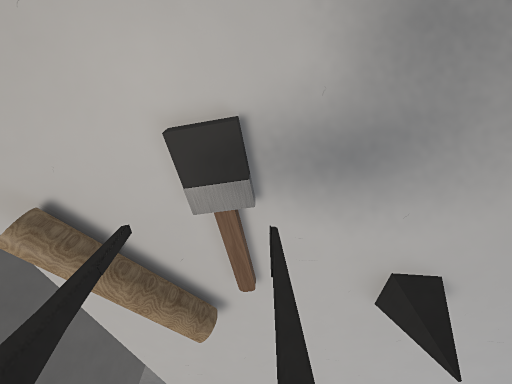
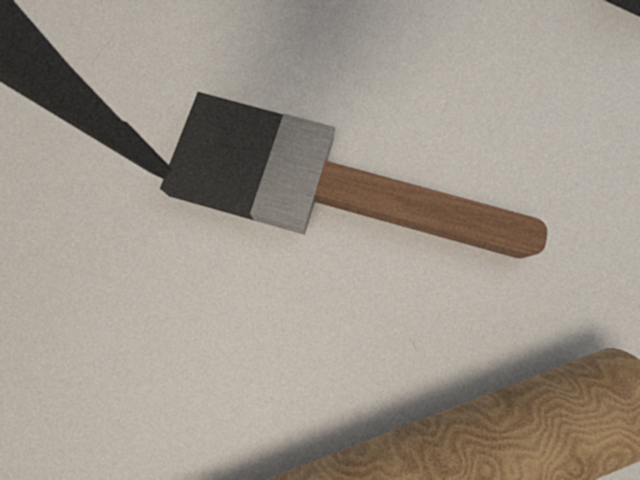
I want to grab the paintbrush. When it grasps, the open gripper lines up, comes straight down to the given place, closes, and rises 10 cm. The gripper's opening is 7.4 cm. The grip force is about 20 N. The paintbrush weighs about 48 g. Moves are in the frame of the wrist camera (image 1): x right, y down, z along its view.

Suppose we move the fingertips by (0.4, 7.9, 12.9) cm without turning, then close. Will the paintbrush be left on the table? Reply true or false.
false
